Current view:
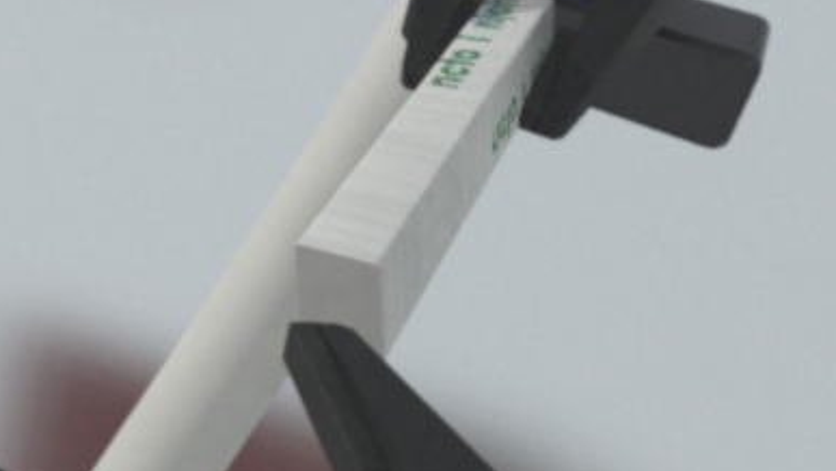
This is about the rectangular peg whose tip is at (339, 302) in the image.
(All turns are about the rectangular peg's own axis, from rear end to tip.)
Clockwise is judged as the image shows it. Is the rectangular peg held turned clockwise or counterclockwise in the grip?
counterclockwise
